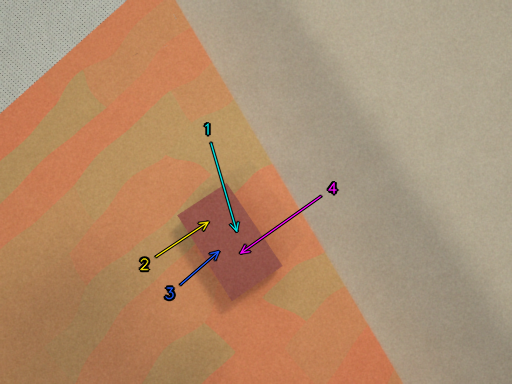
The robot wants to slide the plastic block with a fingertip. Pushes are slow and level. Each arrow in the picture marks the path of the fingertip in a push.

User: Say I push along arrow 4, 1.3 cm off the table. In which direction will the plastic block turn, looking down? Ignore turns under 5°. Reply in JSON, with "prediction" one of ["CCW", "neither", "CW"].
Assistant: {"prediction": "CW"}
